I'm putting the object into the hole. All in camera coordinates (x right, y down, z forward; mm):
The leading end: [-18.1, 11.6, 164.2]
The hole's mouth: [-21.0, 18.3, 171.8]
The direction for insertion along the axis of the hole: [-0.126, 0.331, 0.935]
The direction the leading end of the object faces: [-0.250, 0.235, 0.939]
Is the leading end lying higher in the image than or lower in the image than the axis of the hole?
Higher

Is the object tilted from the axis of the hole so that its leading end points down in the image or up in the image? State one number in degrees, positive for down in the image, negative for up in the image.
-5.3

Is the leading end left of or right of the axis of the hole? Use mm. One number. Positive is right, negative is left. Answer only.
2

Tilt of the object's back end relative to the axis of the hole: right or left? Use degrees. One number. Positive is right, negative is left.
7.3
